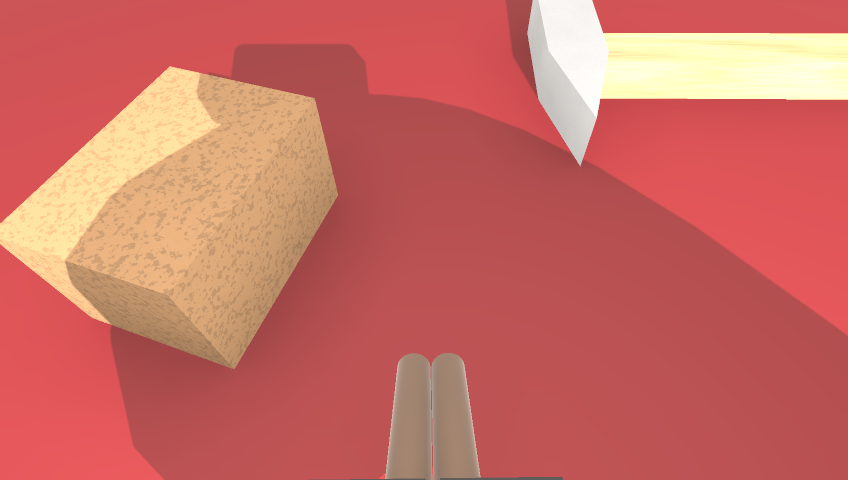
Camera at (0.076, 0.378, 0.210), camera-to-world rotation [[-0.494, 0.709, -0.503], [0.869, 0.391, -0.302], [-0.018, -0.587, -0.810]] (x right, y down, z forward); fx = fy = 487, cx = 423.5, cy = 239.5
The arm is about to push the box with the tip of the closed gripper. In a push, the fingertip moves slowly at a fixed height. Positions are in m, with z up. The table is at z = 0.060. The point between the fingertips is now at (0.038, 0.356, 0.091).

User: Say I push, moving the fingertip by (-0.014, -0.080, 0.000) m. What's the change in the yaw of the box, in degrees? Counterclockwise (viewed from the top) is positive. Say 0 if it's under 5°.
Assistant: 0

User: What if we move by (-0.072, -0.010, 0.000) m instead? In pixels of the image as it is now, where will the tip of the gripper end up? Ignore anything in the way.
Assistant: (510, 178)

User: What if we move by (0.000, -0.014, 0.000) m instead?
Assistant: (382, 350)
